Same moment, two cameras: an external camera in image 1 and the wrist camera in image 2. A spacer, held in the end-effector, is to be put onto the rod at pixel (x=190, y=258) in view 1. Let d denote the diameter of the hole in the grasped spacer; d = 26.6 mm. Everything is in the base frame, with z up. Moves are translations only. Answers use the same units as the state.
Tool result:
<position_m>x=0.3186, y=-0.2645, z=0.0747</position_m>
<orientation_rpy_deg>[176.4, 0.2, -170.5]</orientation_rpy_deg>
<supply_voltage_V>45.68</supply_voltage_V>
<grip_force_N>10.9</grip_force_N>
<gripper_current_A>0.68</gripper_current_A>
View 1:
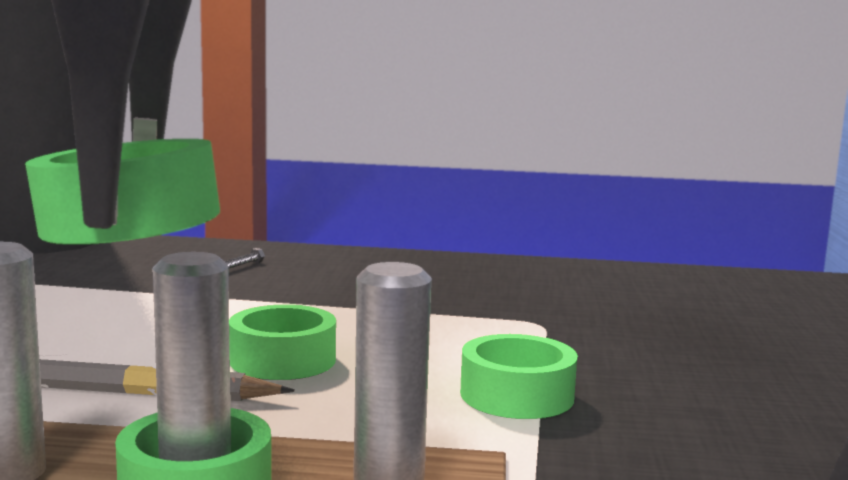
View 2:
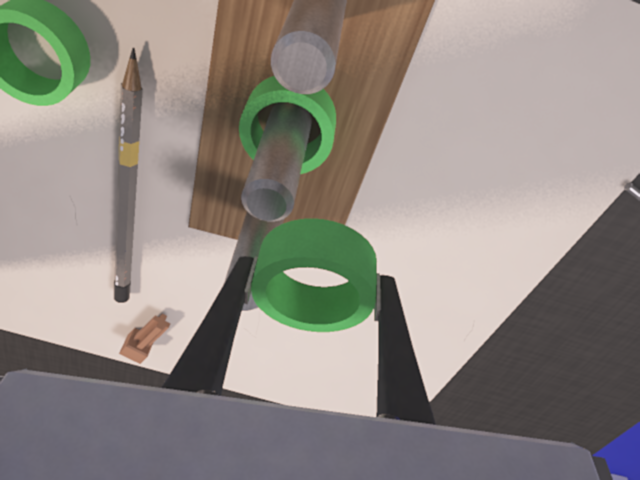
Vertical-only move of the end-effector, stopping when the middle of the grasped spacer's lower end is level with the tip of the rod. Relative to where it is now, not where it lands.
x=0.0000, y=0.0000, z=-0.0117
